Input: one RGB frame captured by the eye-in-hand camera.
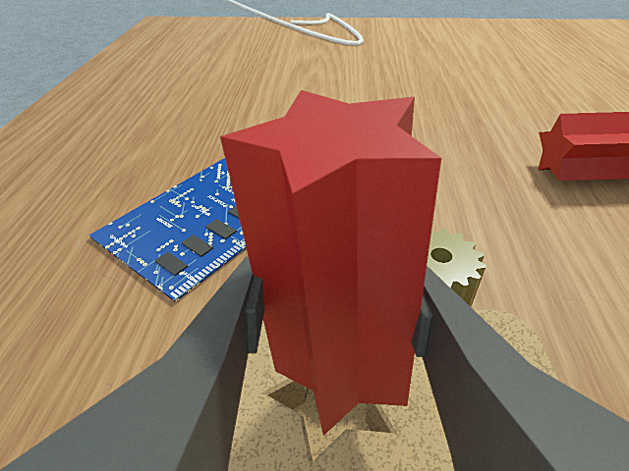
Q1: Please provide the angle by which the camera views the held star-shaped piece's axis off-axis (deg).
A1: 32°
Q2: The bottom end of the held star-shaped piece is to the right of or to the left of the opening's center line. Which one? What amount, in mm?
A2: Right, 3 mm
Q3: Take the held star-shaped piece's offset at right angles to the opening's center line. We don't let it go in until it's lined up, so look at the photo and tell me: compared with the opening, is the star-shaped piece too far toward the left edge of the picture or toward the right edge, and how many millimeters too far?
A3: Toward the right edge, 3 mm
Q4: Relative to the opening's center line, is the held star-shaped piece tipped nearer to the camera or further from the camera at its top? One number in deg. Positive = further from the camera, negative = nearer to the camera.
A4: 1
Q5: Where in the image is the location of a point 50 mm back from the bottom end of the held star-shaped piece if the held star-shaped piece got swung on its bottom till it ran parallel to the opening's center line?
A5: [354, 214]
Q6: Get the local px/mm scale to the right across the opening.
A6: 3.6
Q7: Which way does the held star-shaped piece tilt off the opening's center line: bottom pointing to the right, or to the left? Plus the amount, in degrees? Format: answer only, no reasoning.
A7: Right, 3°
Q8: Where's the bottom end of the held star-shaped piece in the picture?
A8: [344, 369]
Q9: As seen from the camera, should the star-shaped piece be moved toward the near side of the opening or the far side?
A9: far
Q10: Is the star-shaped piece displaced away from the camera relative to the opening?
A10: No
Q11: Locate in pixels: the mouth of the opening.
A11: [332, 392]
